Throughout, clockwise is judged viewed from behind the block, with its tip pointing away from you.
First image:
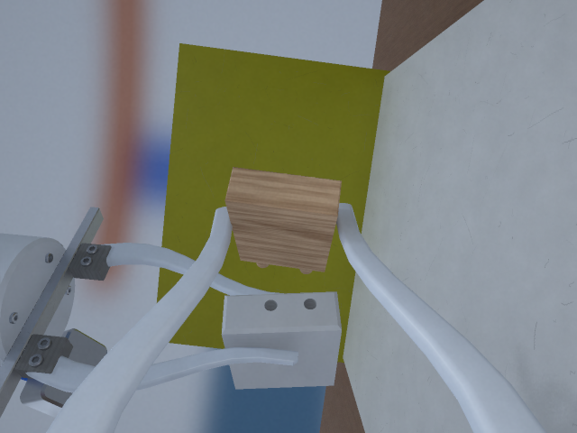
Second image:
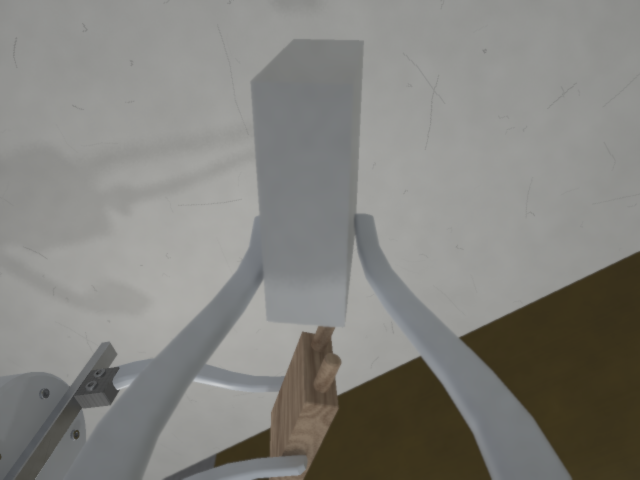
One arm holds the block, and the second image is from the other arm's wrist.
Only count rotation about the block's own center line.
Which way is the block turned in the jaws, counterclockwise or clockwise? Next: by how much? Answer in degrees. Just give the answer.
Clockwise, 10°
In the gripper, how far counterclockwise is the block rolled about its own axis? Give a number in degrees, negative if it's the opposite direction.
-10
